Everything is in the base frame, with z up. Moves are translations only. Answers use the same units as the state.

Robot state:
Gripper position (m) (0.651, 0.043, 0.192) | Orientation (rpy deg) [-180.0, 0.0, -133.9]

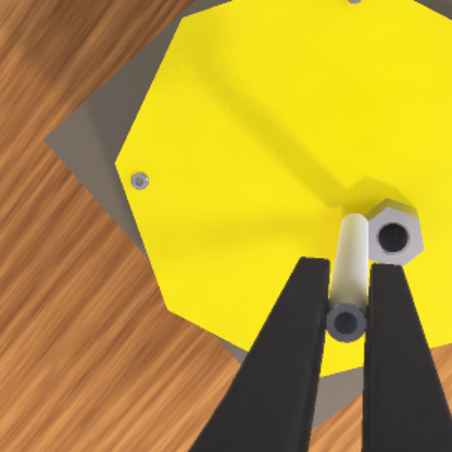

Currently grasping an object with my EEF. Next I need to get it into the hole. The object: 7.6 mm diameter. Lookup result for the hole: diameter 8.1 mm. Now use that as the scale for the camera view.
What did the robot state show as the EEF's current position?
(0.651, 0.043, 0.192)
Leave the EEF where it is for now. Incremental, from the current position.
(0.000, 0.000, 0.000)
